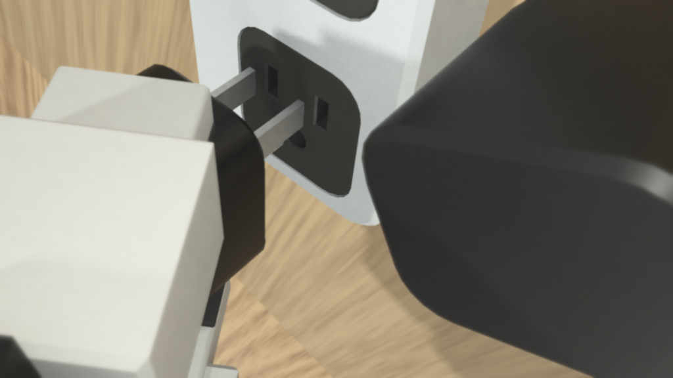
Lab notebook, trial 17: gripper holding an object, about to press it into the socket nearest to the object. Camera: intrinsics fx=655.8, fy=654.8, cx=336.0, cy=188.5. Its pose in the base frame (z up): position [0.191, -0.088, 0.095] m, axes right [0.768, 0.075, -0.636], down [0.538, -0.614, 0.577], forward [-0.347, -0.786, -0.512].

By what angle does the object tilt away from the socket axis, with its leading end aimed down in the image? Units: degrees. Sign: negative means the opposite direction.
0.7

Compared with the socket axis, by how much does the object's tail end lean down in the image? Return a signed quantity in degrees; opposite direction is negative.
-0.7

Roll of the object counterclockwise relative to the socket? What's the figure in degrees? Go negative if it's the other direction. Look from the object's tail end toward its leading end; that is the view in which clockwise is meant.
0.0

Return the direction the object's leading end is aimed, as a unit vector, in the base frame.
[0.01, -0.01, -1.00]

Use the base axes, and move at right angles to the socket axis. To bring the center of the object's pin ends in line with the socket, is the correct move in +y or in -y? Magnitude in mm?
+y, 0.6 mm

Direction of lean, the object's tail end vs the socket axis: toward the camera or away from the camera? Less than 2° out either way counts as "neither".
neither

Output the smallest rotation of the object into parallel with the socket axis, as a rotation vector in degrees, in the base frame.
[1, 0, 0]

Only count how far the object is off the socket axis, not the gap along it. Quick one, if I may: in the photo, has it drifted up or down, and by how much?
Up, 2.5 mm

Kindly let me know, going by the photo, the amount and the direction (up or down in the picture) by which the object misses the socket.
Up, 2.5 mm

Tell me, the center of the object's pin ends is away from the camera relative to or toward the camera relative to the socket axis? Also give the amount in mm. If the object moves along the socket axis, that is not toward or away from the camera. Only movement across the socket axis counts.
Away, 2.3 mm
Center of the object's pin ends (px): [277, 114]
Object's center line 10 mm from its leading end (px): [241, 140]
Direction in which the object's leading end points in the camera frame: [0.64, -0.57, 0.52]
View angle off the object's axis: 58.7°
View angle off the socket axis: 57.9°
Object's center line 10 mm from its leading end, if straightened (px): [241, 141]
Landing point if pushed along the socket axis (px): [282, 110]
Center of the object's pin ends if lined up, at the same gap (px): [290, 120]
